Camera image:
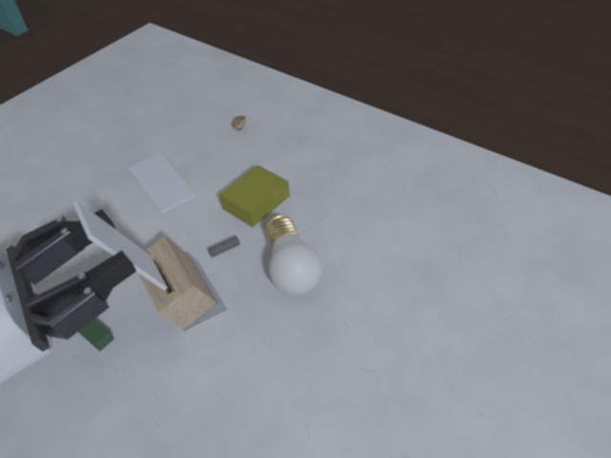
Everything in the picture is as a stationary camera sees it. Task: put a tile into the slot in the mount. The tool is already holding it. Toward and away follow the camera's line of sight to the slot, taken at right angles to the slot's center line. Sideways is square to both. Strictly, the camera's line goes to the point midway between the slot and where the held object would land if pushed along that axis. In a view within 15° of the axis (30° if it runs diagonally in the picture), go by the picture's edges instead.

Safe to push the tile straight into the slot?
Yes. It's lined up and straight, so guide it straight in.
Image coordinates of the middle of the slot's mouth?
(161, 275)
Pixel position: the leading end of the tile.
(157, 272)
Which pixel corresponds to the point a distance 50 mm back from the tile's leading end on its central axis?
(117, 244)
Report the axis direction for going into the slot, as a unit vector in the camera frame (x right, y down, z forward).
[0.38, 0.48, 0.79]
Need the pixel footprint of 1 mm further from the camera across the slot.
0.9
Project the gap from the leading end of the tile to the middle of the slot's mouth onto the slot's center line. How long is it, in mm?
6 mm
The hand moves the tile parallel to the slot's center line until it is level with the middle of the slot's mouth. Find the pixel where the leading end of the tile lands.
(161, 275)
